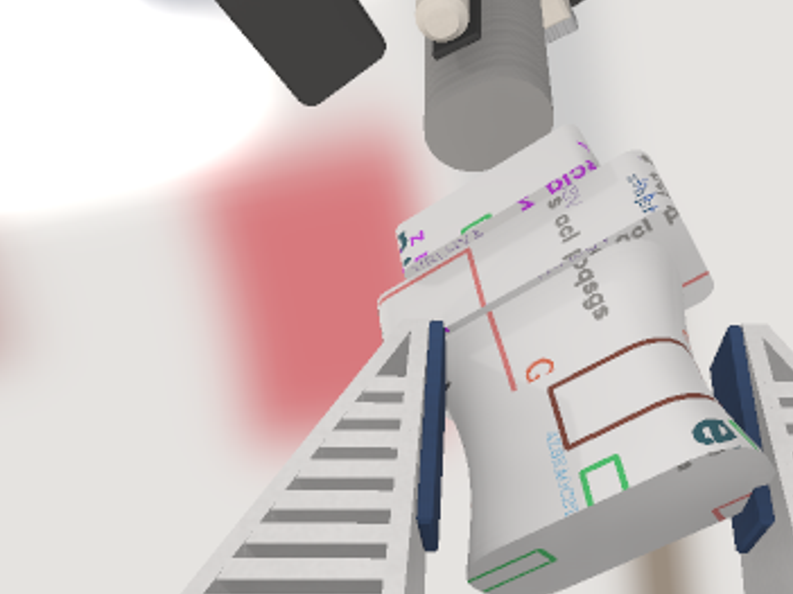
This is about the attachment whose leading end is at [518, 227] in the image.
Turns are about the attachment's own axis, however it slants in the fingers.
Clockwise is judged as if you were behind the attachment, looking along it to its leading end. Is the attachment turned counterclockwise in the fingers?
Yes
